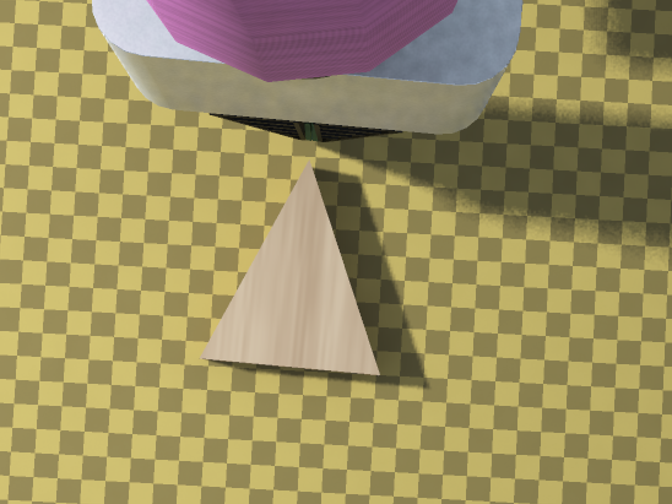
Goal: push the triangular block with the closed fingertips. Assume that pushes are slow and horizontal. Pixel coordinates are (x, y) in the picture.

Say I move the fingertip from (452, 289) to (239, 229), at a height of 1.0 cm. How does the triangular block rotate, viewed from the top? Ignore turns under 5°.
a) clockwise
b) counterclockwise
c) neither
b
